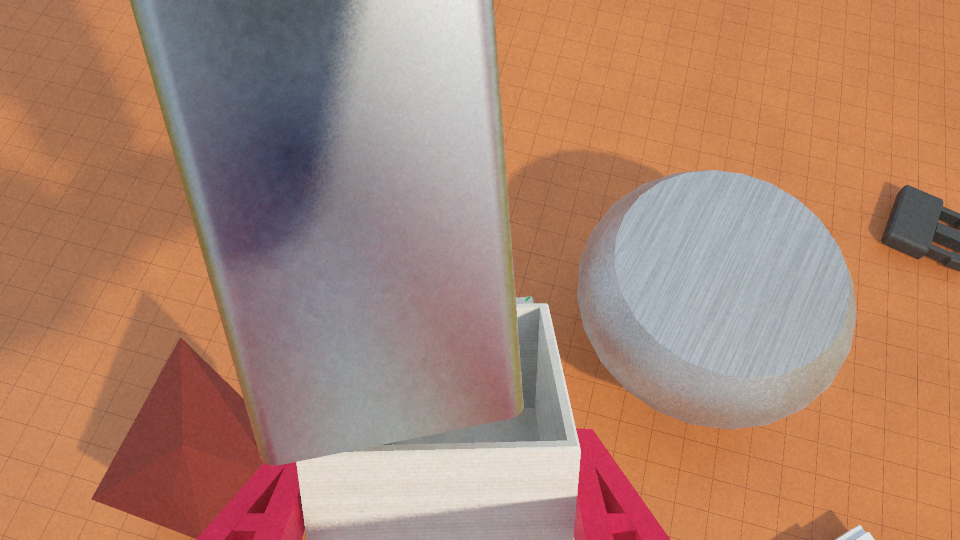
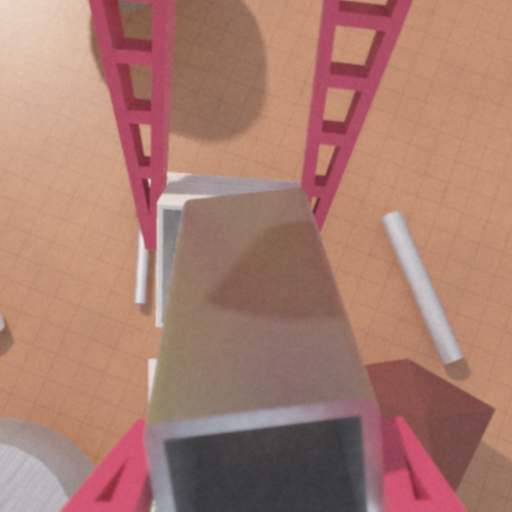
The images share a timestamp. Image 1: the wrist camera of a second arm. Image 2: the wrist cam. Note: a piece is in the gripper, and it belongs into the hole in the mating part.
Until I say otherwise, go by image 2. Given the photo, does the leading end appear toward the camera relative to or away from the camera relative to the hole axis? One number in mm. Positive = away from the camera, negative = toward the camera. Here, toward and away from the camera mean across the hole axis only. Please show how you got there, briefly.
Image 2: leading end at (250, 251), hole at (223, 271)
Image 1: leading end at (383, 364), hole at (439, 368)
Let g be the gap along the axis, d the offset away from image 2's camera, and s the offset to the right in image 2
s ≈ 5.5 mm
In image 2 it looks -6.3 mm out along the axis: 0.39 g + 0.92 d - 0.03 s = -6.3
In image 1 it looks 0.6 mm out along the axis: 0.81 g + 0.57 d + 0.09 s = 0.6
Solving: g = 6.9 mm, d = -9.6 mm
So: -9.6
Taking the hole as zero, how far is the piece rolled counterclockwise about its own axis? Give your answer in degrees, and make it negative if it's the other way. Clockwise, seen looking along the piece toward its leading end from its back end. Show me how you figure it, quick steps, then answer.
Across its leading end, its midline runs from (189, 258) to (310, 244)
Matched to the hole, that would run from (189, 249) to (310, 253)
So it's rolled about 9° counterclockwise
So: 9
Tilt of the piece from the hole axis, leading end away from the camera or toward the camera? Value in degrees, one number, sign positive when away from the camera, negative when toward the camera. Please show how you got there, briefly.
Leading end at (250, 251)
50 mm back along its center line: (258, 344)
If it were straight, that would be at (234, 345)
The difference has a component of 5.4 px toward the camera
At about 4.77 px/mm, that's 5.4 / 4.77 = 1.1 mm
Its back end leans asin(1.1 / 50) = 1° that way, so its leading end points away from the camera
So: 1
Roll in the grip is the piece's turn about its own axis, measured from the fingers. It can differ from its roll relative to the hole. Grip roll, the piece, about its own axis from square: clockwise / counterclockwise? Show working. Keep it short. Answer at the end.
Across its leading end, its midline runs from (189, 258) to (310, 244)
Square in the fingers, that would run from (189, 253) to (311, 249)
So it's rolled about 4° counterclockwise
So: counterclockwise
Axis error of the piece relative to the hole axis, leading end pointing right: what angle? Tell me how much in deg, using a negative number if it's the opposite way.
-5
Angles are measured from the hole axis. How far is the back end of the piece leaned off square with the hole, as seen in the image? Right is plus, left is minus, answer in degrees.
5°
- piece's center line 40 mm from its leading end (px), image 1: (328, 48)
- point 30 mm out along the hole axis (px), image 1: (434, 167)
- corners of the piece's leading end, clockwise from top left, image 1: (266, 323), (476, 286), (528, 415), (259, 469)
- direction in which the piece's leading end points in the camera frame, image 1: [0.08, 0.87, 0.49]
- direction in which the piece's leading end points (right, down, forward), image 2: [-0.09, -0.34, 0.94]
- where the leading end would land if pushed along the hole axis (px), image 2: (252, 241)
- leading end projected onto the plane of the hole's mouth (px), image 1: (386, 408)
